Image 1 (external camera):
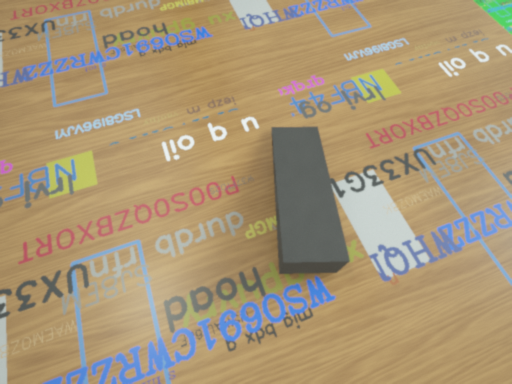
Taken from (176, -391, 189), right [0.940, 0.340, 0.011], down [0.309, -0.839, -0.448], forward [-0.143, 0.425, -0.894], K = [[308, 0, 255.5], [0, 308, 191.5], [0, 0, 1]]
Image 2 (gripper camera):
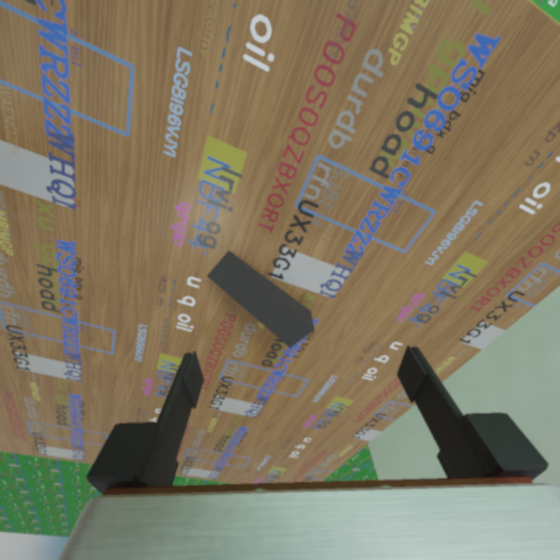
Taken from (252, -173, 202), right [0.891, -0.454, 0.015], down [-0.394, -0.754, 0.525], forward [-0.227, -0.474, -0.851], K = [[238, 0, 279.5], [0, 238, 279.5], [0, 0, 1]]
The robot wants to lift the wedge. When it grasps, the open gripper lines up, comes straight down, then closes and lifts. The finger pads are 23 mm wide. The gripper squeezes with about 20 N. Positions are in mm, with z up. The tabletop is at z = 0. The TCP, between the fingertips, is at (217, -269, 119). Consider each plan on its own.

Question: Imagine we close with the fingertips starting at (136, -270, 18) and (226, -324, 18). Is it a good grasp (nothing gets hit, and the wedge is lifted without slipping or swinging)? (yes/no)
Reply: no

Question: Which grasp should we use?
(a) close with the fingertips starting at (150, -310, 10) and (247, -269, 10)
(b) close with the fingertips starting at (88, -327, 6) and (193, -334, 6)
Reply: (a)

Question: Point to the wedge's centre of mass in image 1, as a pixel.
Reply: (304, 206)
